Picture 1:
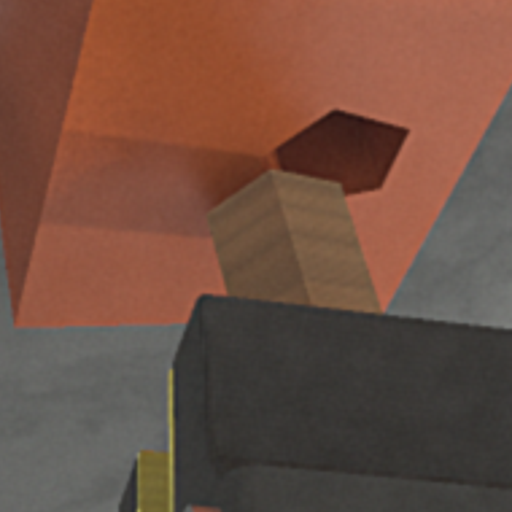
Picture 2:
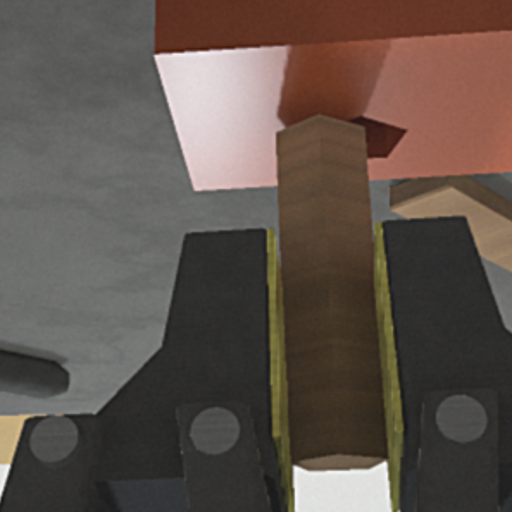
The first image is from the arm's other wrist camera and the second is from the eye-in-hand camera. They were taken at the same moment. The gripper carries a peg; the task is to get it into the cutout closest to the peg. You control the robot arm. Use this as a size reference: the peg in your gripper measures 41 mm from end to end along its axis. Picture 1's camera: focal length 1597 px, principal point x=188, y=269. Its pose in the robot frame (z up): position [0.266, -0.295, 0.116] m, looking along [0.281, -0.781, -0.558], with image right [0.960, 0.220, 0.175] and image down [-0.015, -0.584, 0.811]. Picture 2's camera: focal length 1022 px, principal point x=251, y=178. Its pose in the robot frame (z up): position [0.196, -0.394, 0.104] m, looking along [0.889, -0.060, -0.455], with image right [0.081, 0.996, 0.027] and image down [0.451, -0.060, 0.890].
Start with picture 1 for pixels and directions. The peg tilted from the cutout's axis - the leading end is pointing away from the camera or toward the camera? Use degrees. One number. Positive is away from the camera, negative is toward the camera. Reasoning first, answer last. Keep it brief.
If it were straight, the peg would be seen about 55° from end-on
It's seen about 56° from end-on
Its rear end leans 56 - 55 = 1° away from the camera, so its leading end points toward the camera
Answer: -1
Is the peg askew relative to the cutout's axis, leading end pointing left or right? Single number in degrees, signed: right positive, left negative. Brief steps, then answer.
Leading end at x=274, y=211
10 mm back along its center line: x=304, y=312
If it were straight, that would be at x=300, y=312
The difference has a component of 3.7 px right
At about 12.75 px/mm, that's 3.7 / 12.75 = 0.3 mm
Its rear end leans asin(0.3 / 10) = 2° that way, so its leading end points left
Answer: -2
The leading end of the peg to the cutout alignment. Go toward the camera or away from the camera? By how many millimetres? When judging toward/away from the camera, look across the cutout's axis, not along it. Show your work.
Picture 1: leading end at x=274, y=211, cutout at x=335, y=159
Picture 2: leading end at x=320, y=136, cutout at x=359, y=140
Let g be the gap along the axis, d the offset away from picture 1's camera, and s the offset to the right in picture 1
s ≈ -5.9 mm
In picture 1 it looks 2.6 mm out along the axis: 0.8 g + 0.59 d + 0.02 s = 2.6
In picture 2 it looks -4.9 mm across the axis (right is positive): -0.92 d + 0.38 s = -4.9
Solving: g = 1.3 mm, d = 2.9 mm
Answer: toward, 2.9 mm
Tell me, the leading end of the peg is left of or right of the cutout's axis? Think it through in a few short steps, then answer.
Leading end at x=274, y=211, cutout at x=335, y=159
Gap along the axis ≈ 1.3 mm
Pushed straight in, it lands at x=270, y=199
Its miss has a component of 72.6 px left
Scale that way ≈ 12.31 px/mm
Offset = 72.6 / 12.31 = 5.9 mm
Answer: left
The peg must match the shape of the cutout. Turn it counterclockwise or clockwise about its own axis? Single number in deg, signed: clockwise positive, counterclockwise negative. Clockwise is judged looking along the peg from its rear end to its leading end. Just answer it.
+1
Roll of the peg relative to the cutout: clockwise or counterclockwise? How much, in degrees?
counterclockwise, 1°
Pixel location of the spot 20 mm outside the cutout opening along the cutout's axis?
x=396, y=369
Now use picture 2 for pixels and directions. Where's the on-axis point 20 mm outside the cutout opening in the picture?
x=372, y=282
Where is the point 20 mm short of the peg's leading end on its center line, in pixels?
x=328, y=285
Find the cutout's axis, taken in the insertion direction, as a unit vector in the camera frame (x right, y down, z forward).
[-0.03, -0.89, 0.45]
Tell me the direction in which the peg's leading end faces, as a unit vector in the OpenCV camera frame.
[-0.02, -0.91, 0.42]
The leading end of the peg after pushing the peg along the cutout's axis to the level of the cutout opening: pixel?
x=319, y=127
